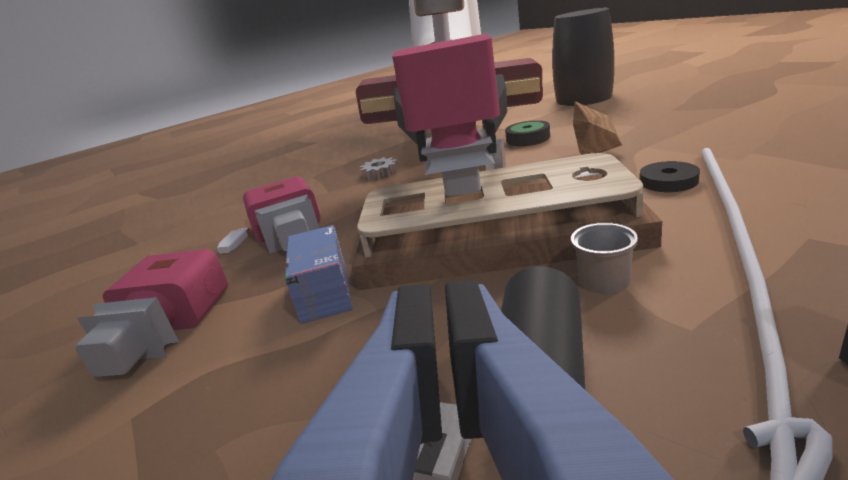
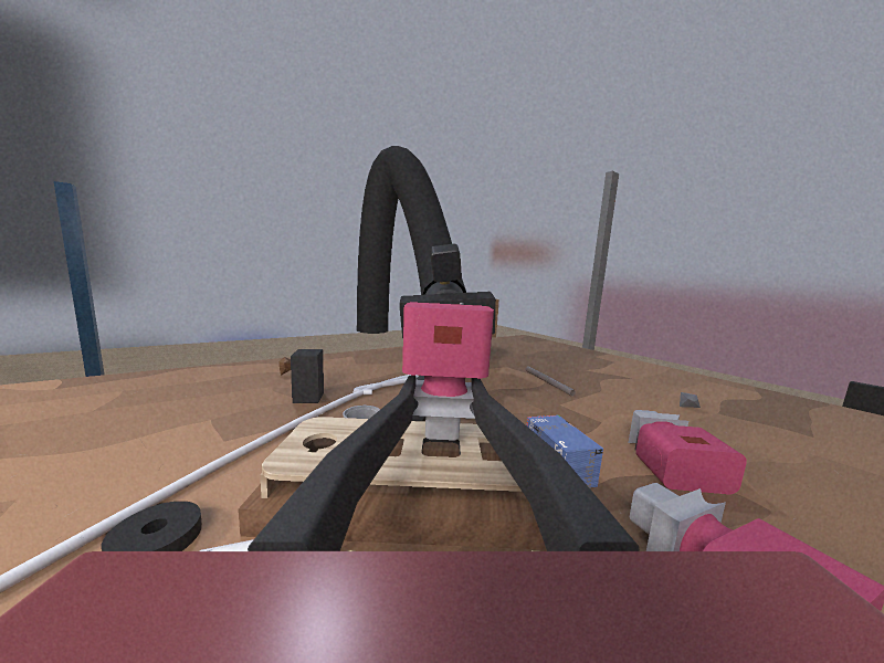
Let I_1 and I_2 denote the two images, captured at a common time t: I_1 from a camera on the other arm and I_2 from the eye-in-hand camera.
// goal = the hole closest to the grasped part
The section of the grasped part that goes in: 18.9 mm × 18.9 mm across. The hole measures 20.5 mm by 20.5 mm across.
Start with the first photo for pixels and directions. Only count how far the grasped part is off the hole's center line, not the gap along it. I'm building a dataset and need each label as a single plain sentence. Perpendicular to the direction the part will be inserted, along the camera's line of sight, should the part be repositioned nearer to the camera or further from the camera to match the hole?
It should be repositioned further from the camera.

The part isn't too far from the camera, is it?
No, it isn't.

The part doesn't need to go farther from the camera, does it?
Yes, it does.
